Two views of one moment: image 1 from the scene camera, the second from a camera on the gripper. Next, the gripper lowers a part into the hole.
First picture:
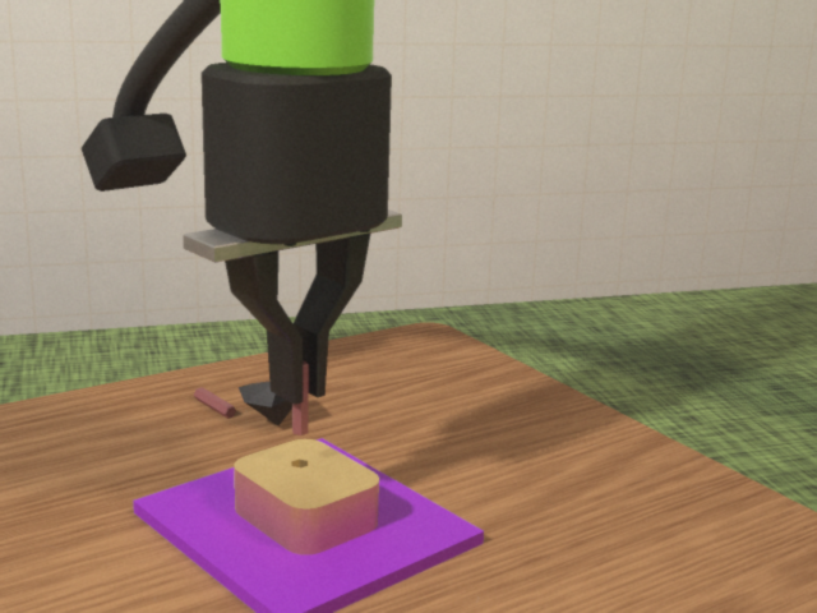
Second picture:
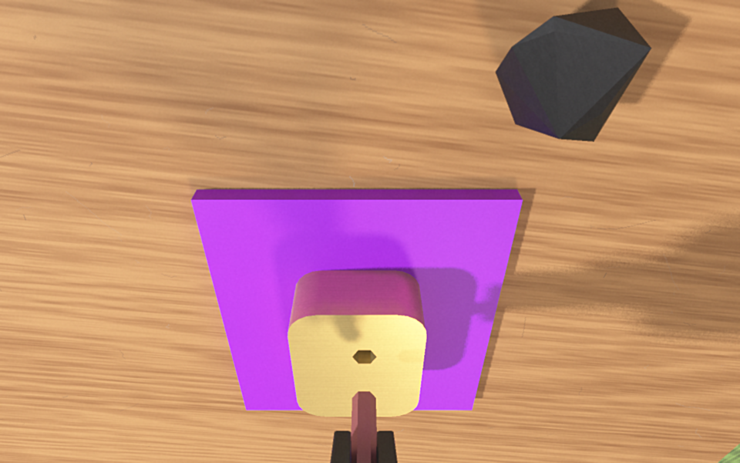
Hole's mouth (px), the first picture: (300, 463)
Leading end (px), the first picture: (300, 432)
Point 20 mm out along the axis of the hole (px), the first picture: (300, 419)
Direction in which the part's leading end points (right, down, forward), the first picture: [-0.03, 0.94, 0.33]
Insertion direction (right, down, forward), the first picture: [-0.03, 0.94, 0.33]
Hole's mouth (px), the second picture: (364, 356)
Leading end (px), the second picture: (364, 396)
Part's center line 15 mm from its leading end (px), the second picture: (363, 445)
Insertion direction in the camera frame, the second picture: [0.00, -0.59, 0.80]
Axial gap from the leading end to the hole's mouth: 14 mm
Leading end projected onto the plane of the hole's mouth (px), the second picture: (364, 357)
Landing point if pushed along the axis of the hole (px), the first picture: (300, 463)
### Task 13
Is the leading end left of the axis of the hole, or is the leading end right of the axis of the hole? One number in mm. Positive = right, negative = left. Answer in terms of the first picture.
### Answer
0
